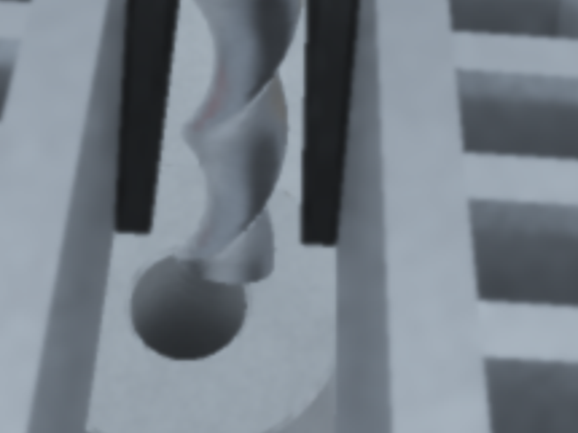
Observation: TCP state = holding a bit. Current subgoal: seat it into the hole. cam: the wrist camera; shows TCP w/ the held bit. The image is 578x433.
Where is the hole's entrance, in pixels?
[188, 303]
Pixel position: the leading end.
[223, 261]
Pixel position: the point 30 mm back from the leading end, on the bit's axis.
[241, 28]
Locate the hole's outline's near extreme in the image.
[191, 358]
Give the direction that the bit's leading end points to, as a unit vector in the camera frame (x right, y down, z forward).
[-0.08, 0.61, 0.78]
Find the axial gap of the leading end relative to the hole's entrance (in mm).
8.8 mm
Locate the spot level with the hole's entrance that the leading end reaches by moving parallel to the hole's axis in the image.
[226, 317]
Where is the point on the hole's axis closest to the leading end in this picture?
[183, 247]
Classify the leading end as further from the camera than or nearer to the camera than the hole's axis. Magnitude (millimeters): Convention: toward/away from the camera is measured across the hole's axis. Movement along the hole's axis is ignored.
Nearer, 1.3 mm
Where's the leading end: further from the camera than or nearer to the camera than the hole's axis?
Nearer
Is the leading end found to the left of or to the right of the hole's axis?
Right
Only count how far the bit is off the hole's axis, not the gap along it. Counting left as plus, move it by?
2.6 mm
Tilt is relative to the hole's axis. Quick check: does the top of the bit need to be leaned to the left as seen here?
Yes.
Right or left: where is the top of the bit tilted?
right
